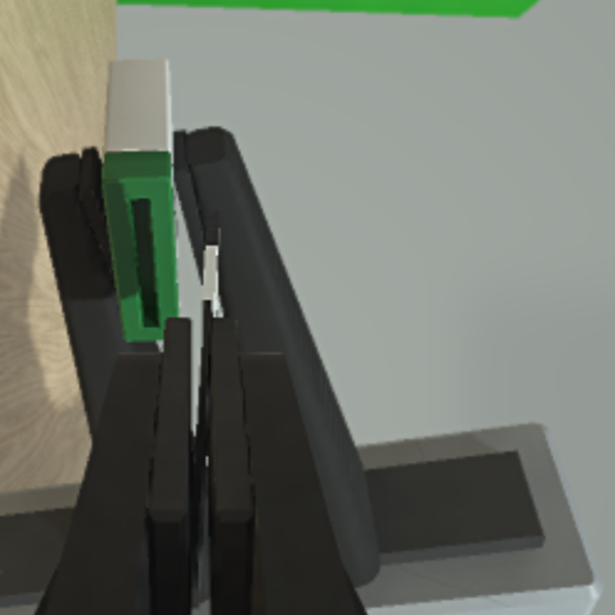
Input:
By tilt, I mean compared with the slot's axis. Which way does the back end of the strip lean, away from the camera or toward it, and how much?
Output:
Away from the camera, 10.2 degrees.
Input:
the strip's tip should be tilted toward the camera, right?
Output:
no
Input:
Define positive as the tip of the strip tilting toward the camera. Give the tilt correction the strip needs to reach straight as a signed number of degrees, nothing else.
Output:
-10.2
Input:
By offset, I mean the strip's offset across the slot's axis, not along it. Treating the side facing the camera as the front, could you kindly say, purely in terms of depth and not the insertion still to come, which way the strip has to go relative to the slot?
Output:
Toward the back
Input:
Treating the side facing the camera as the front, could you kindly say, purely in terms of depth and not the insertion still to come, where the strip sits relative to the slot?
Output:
In front of it
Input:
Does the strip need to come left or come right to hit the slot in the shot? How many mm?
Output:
Left, 7.5 mm
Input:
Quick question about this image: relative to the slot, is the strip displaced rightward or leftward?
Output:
It's displaced rightward.
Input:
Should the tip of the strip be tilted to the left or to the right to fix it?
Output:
The tip should be tilted to the left.
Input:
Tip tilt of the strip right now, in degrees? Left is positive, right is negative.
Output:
-5.3°
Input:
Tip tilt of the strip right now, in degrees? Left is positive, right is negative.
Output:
-5.3°
